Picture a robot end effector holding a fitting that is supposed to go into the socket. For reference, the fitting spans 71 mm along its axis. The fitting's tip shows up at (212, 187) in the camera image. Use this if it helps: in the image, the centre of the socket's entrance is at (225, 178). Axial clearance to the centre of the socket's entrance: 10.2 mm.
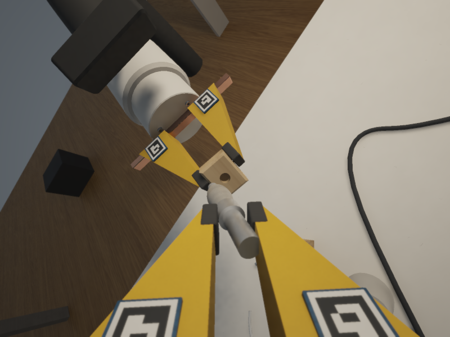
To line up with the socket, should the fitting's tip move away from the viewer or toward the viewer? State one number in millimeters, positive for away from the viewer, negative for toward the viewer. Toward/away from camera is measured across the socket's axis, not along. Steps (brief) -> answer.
Tip at (212, 187), socket at (225, 178)
Gap along the axis ≈ 10.2 mm
Pushed straight in, it lands at (212, 182)
Its miss has a component of 1.7 px away from the viewer
Scale that way ≈ 1.26 px/mm
Offset = 1.7 / 1.26 = 1.3 mm
So: -1.3
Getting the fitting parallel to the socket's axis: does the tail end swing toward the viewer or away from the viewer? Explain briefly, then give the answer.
Tip at (212, 187)
50 mm back along its center line: (234, 221)
If it were straight, that would be at (217, 222)
The difference has a component of 3.7 px away from the viewer
At about 1.89 px/mm, that's 3.7 / 1.89 = 2.0 mm
Its tail end leans asin(2.0 / 50) = 2° that way, so its tip points toward the viewer
So: toward
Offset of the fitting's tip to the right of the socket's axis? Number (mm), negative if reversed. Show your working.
Tip at (212, 187), socket at (225, 178)
Gap along the axis ≈ 10.2 mm
Pushed straight in, it lands at (212, 182)
Its miss has a component of 13.6 px to the left
Scale that way ≈ 1.33 px/mm
Offset = 13.6 / 1.33 = 10.2 mm
So: -10.2
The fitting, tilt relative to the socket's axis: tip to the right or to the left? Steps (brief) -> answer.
Tip at (212, 187)
50 mm back along its center line: (234, 221)
If it were straight, that would be at (217, 222)
The difference has a component of 16.3 px to the right
At about 2.11 px/mm, that's 16.3 / 2.11 = 7.7 mm
Its tail end leans asin(7.7 / 50) = 9° that way, so its tip points to the left
So: left
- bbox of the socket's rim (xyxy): [219, 172, 230, 183]
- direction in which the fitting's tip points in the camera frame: [-0.26, -0.24, 0.94]
